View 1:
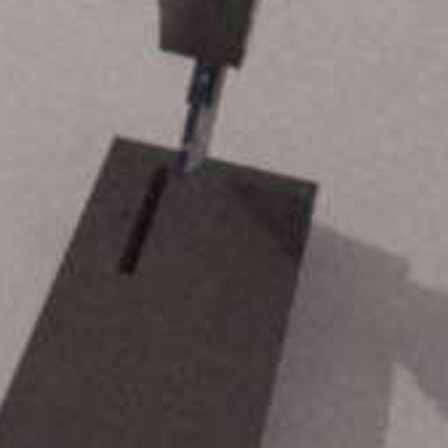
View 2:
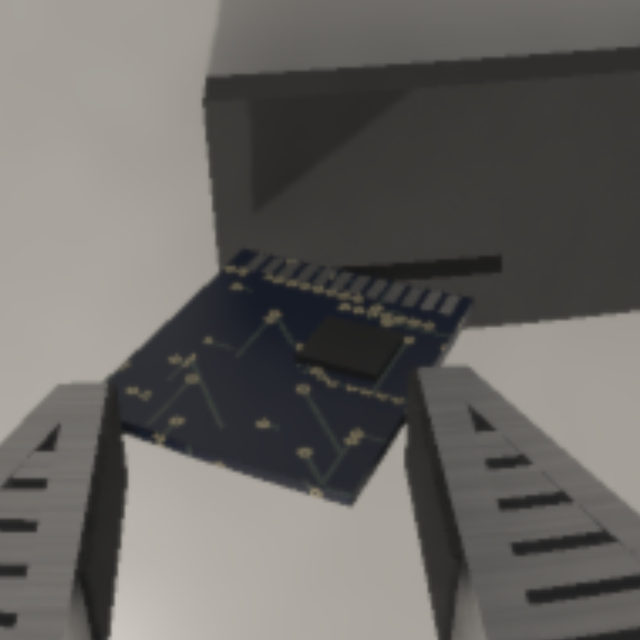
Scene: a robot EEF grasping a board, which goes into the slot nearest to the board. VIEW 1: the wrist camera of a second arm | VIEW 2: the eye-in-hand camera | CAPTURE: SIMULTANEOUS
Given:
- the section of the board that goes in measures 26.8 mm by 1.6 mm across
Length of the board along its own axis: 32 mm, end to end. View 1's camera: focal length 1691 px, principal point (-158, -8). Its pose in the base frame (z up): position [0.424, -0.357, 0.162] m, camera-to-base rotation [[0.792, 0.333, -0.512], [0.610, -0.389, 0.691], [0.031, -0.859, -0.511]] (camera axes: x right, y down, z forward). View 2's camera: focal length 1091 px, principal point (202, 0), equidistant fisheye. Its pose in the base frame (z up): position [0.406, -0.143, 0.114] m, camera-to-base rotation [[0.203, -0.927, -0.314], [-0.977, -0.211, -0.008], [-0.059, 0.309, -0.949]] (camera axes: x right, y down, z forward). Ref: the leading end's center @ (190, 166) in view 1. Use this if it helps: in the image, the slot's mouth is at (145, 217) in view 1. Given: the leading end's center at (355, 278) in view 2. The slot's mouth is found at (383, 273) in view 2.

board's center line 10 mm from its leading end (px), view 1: (206, 100)
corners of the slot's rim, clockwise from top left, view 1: (156, 163), (172, 167), (133, 276), (115, 271)
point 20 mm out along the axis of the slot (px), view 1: (162, 105)
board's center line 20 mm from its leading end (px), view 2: (269, 382)
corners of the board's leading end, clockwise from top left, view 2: (244, 247), (475, 297), (474, 310), (244, 259)
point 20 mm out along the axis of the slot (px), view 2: (400, 378)
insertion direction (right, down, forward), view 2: [0.06, -0.31, 0.95]
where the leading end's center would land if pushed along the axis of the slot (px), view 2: (350, 239)
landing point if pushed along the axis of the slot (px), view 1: (182, 210)
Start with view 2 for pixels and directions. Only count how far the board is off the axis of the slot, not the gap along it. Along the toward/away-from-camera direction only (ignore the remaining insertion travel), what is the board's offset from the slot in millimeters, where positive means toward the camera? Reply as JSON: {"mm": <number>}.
{"mm": 5}
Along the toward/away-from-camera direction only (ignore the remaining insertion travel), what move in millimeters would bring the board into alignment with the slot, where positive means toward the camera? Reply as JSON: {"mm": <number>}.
{"mm": -5}
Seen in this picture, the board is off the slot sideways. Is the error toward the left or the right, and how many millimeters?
Toward the left, 3 mm
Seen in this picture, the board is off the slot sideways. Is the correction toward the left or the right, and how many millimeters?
Toward the right, 3 mm
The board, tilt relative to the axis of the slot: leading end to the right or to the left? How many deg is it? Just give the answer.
26° right
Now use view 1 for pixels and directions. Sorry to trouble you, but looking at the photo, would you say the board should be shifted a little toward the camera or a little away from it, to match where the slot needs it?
toward
